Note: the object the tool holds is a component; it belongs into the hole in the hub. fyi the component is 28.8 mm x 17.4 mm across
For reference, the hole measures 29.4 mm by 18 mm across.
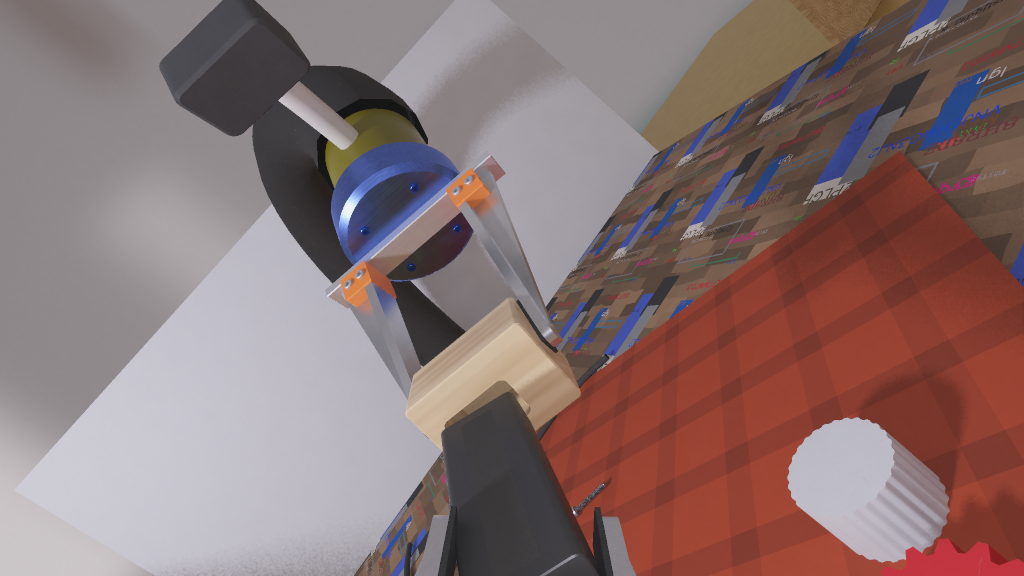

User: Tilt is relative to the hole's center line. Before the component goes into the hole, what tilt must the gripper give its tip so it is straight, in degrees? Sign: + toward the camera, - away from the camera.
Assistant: +2°
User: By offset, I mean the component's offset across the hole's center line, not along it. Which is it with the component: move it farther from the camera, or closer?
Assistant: Move it farther from the camera, 2 mm.
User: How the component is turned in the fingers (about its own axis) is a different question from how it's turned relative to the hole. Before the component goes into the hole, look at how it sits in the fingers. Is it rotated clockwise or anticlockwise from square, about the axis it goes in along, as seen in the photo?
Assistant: It's rotated anticlockwise from square.
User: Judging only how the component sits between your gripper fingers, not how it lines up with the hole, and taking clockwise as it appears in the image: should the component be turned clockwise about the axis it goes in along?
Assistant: Yes
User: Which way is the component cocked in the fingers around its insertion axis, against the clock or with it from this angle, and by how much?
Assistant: Against the clock, 29°
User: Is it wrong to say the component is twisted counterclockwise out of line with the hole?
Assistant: Yes
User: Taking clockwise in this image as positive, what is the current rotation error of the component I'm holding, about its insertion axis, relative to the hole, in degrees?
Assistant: +11°
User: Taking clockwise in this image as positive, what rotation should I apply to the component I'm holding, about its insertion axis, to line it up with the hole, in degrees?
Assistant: -11°
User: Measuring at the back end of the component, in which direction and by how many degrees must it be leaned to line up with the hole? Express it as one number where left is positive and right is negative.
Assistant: +6°
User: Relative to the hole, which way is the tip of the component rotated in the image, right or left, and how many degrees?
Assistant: Left, 6 degrees
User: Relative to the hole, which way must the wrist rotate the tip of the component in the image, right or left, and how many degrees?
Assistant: Right, 6 degrees
